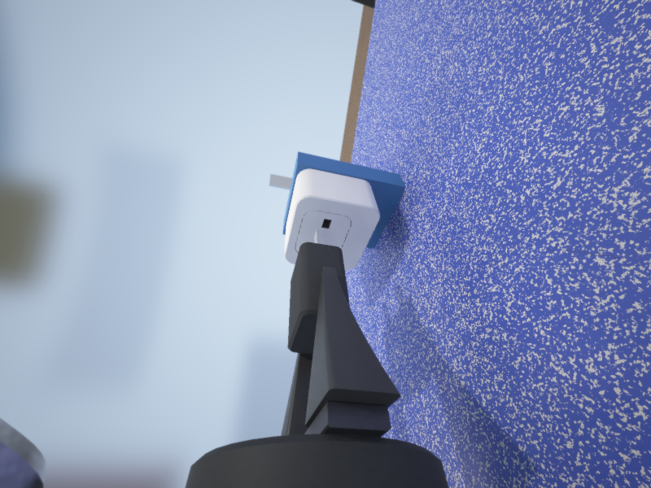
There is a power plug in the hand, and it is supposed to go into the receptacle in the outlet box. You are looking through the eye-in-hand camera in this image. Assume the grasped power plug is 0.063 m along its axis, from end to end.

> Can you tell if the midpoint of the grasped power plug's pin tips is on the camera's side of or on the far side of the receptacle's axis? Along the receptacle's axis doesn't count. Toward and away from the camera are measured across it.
Camera's side
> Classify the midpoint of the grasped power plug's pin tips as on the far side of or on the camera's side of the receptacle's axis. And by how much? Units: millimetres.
Camera's side, 1.9 mm
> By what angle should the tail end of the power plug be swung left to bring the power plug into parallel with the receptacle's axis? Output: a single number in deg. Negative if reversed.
0
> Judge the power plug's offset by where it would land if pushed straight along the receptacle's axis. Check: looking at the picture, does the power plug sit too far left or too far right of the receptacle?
Too far left
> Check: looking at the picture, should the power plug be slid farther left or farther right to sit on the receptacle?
Farther right
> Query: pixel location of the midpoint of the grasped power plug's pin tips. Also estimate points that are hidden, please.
[314, 245]
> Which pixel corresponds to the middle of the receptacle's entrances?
[322, 236]
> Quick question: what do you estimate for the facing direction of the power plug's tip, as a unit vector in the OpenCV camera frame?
[-0.06, -0.68, 0.73]
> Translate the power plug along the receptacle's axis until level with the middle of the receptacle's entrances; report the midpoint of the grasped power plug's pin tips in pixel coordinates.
[313, 234]
